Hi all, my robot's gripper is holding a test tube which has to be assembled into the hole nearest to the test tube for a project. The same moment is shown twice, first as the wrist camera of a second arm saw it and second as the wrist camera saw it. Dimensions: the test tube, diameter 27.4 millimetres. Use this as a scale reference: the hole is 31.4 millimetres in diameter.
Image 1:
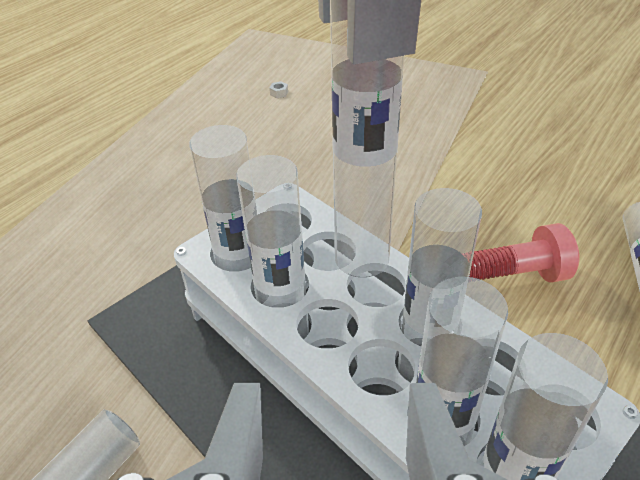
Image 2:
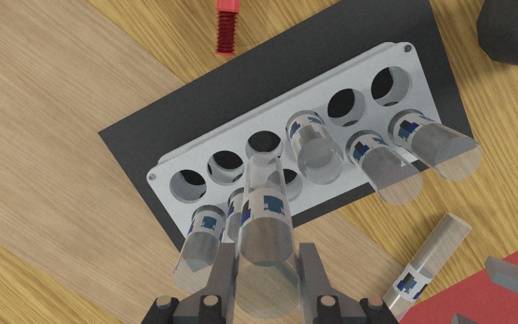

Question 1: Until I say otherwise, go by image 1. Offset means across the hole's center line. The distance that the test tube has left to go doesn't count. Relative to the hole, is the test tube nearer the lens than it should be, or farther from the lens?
Nearer
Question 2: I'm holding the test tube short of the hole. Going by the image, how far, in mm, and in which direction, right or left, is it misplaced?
8 mm, left
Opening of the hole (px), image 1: (376, 284)
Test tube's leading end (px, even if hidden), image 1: (362, 258)
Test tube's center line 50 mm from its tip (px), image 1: (364, 180)
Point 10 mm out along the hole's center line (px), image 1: (376, 271)
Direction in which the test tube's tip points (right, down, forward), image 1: [0.03, 0.72, 0.70]
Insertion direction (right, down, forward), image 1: [0.03, 0.72, 0.70]
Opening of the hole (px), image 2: (264, 149)
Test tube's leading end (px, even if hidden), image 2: (264, 168)
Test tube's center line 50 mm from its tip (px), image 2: (265, 196)
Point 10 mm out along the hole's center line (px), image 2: (264, 153)
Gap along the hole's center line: 22 mm
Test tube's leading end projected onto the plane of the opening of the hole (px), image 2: (264, 159)
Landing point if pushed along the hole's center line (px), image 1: (361, 287)
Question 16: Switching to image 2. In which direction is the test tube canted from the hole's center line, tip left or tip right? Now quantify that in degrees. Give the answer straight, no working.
0.0°
